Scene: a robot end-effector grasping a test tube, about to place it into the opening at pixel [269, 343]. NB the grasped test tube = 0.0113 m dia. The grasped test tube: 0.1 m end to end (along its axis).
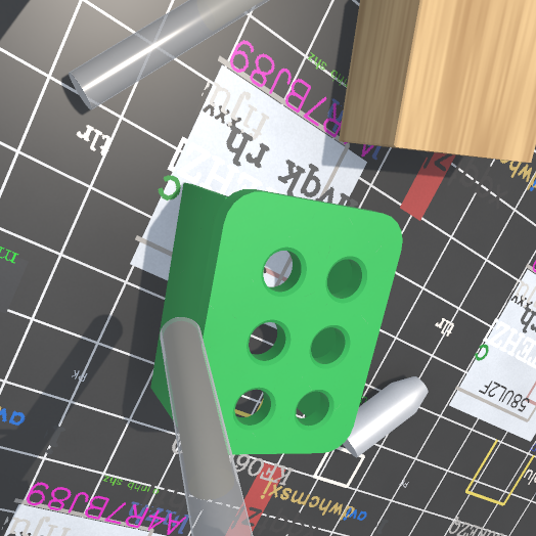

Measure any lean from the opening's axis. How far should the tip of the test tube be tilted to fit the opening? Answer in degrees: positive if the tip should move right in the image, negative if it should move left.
-11°

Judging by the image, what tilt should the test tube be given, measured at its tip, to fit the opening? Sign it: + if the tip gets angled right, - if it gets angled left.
-11°

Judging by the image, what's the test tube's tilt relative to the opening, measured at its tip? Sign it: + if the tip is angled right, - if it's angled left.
11°

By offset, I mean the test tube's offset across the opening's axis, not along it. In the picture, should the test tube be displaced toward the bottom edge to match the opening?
Yes

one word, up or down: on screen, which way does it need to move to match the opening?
down

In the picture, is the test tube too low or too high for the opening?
It's too high in the picture.

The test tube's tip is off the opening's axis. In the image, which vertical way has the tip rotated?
Up

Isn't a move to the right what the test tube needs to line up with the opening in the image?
Yes

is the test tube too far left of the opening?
yes

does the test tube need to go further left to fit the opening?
no
